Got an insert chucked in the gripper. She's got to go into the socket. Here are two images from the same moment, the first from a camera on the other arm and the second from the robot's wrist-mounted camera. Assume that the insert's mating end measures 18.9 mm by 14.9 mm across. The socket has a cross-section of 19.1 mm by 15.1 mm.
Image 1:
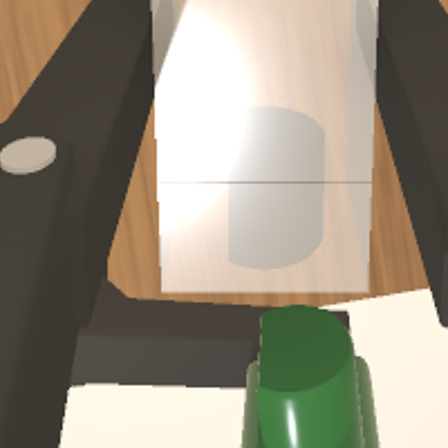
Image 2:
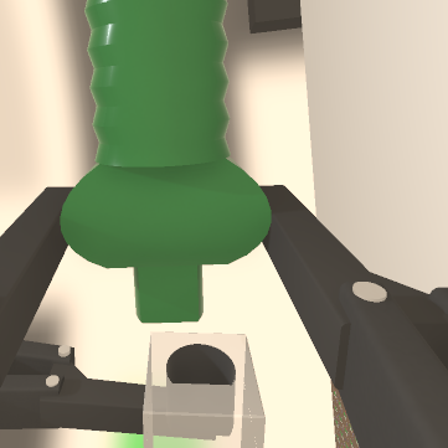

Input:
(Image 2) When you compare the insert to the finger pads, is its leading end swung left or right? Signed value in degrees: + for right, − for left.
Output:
2.0
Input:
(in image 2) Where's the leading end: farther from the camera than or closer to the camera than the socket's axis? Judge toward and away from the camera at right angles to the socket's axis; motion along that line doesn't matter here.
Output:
farther
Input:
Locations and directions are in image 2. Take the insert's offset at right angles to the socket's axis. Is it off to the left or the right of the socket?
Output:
left
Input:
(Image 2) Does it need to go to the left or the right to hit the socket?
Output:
right
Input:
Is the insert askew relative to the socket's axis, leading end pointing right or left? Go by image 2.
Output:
right
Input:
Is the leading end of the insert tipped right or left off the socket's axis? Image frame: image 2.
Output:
right
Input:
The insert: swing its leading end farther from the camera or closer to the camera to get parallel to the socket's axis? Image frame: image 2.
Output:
farther
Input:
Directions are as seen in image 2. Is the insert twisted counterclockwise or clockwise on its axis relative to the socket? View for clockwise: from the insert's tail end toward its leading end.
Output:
counterclockwise
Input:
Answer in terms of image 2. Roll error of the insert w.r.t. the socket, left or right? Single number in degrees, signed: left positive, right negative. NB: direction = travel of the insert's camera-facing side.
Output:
-2.2
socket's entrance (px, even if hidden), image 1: (264, 229)
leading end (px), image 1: (292, 345)
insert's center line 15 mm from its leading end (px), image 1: (302, 427)
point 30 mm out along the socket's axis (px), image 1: (264, 383)
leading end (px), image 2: (169, 312)
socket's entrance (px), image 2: (200, 368)
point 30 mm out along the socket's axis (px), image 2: (202, 271)
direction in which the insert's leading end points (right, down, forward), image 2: [0.05, 0.99, 0.14]
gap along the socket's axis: 14 mm
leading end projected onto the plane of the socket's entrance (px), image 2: (170, 355)
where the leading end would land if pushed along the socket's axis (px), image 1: (293, 264)
